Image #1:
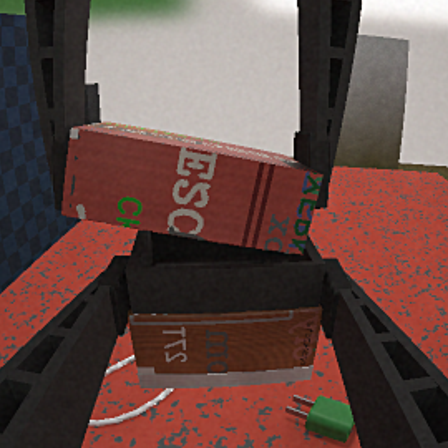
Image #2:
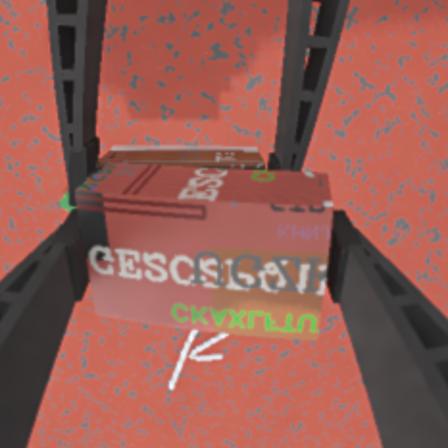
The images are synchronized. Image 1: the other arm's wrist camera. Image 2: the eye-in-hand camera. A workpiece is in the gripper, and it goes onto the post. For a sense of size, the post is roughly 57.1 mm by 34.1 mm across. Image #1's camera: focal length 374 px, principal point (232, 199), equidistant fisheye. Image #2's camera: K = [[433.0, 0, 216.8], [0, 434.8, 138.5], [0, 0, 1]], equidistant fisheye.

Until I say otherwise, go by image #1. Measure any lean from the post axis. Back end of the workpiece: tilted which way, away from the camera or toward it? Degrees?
Away from the camera, 7°
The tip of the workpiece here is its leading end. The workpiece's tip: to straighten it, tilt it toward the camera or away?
Away, by 7°.
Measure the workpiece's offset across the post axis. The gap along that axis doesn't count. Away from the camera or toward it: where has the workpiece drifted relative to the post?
Toward it
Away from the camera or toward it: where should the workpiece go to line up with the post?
Away from it
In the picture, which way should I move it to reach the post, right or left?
right
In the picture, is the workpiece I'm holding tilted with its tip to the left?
Yes
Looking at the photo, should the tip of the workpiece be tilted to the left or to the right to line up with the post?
To the right.
